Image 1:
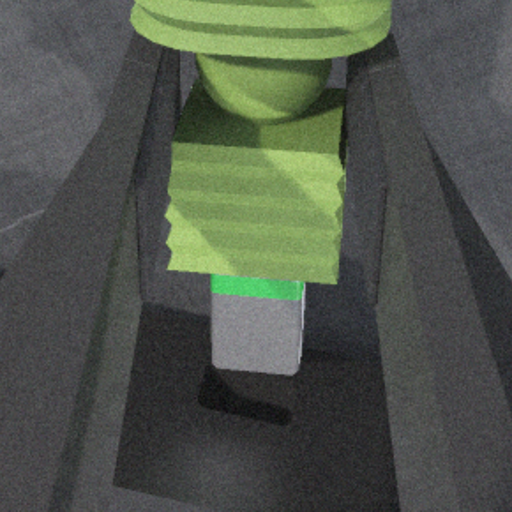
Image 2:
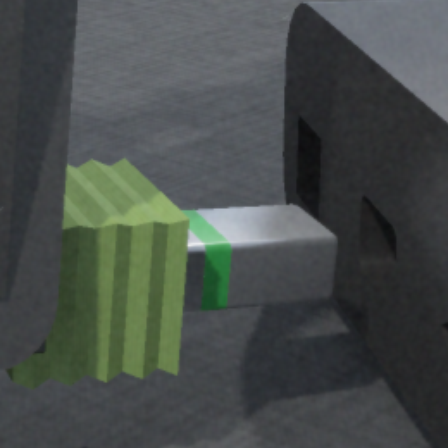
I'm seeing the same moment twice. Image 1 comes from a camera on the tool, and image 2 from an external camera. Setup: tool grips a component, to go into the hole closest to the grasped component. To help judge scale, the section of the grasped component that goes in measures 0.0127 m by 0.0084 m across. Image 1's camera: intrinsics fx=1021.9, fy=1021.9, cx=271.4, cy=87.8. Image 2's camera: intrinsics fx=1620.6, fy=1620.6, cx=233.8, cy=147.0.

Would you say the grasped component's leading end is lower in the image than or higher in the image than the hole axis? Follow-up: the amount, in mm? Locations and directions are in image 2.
0.3 mm higher
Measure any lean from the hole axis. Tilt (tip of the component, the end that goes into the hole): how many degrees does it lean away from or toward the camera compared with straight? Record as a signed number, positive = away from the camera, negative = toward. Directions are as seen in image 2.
10.5°
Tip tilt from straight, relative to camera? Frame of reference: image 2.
10.5° away from the camera.
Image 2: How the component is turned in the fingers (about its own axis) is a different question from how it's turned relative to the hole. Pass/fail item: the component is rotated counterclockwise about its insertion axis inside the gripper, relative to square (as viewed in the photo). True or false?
False
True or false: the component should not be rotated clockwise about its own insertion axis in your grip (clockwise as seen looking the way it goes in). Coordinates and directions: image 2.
True
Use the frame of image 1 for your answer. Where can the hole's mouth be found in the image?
(247, 393)
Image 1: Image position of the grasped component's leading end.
(257, 352)
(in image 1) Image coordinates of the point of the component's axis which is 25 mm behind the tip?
(260, 211)
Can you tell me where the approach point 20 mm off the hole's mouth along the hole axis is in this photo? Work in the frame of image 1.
(273, 285)
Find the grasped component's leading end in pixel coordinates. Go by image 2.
(313, 251)
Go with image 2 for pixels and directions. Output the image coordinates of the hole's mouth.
(377, 249)
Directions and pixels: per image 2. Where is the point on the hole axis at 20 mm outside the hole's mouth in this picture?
(218, 260)
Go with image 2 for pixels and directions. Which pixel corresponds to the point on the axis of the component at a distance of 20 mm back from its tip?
(159, 261)
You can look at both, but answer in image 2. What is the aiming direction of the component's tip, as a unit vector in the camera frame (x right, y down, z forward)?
[0.92, -0.04, 0.39]
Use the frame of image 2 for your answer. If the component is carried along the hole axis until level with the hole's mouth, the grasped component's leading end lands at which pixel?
(377, 246)
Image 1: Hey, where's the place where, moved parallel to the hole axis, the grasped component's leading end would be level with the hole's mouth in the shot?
(247, 395)
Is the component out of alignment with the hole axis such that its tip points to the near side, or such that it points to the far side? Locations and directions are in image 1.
far side
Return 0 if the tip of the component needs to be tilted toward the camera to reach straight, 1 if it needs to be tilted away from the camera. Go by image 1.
0
